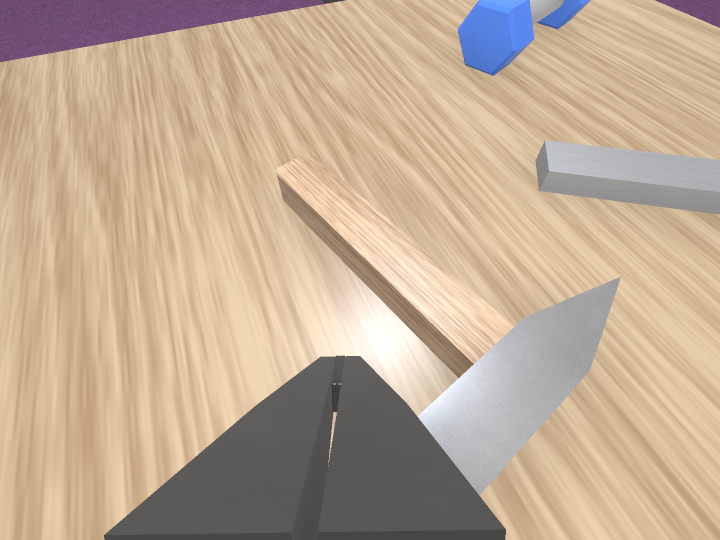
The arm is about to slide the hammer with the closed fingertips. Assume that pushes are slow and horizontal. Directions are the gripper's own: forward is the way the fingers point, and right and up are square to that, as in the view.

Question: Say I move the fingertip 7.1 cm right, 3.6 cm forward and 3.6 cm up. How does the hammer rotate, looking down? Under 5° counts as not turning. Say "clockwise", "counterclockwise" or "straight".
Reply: clockwise

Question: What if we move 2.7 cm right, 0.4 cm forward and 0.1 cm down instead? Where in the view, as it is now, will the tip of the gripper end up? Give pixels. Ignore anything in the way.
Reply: (396, 365)
